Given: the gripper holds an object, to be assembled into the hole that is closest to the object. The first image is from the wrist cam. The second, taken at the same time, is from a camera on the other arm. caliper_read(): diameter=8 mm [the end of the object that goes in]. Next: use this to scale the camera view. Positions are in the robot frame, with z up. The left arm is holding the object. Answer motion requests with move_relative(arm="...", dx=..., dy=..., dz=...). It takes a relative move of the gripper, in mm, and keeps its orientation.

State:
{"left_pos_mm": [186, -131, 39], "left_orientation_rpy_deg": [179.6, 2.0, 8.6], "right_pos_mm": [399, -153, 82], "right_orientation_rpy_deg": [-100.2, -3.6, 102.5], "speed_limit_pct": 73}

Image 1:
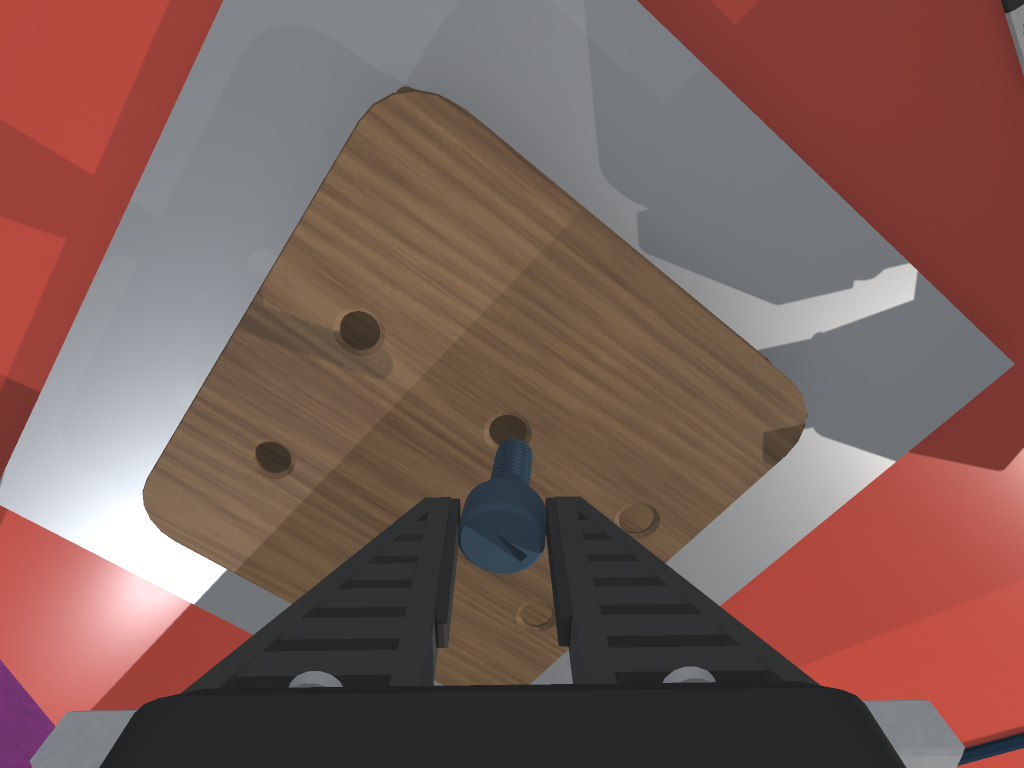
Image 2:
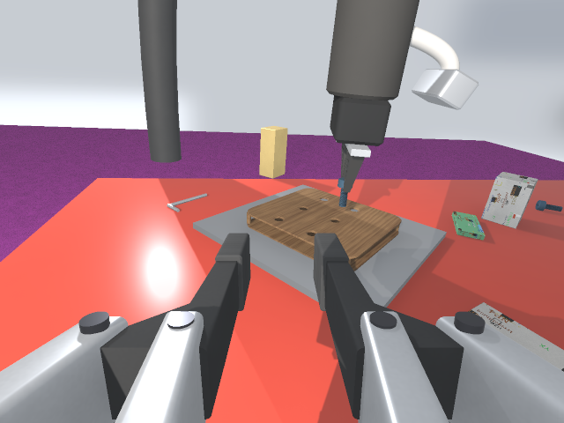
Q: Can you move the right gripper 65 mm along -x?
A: move_relative(arm="right", dx=-65, dy=0, dz=0)
